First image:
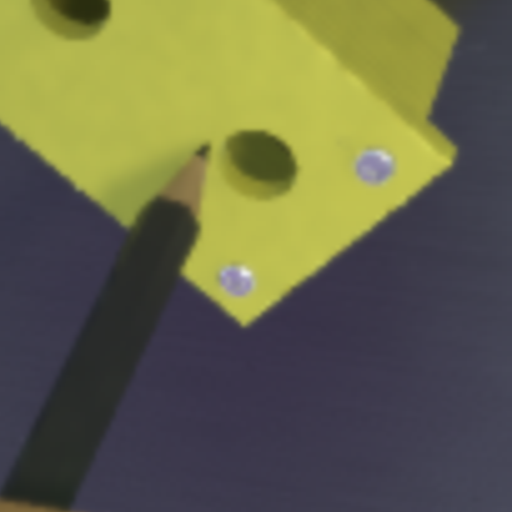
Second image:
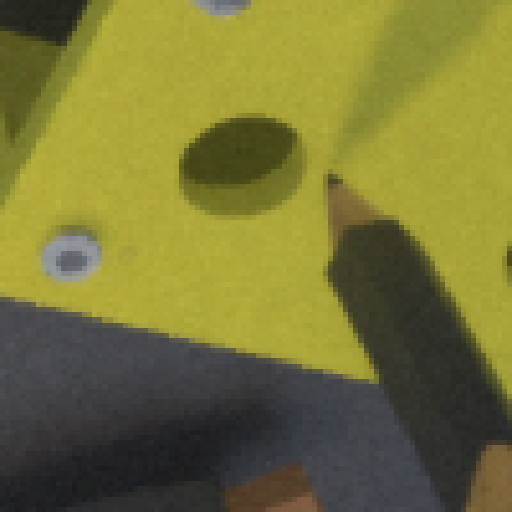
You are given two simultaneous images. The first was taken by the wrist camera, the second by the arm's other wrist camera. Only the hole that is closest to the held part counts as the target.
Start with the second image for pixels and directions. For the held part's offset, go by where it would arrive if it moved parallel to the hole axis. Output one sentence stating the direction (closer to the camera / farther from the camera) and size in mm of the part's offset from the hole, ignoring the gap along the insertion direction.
The part is 2.6 mm farther from the camera.
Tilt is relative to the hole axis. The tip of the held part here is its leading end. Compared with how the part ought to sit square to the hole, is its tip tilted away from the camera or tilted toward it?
Away from the camera
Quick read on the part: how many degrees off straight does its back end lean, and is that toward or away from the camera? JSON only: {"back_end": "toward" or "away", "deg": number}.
{"back_end": "toward", "deg": 10}
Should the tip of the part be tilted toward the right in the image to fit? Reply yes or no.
yes
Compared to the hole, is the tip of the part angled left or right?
Left.
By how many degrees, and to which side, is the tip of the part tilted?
4° to the left
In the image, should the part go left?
Yes
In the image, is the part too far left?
No
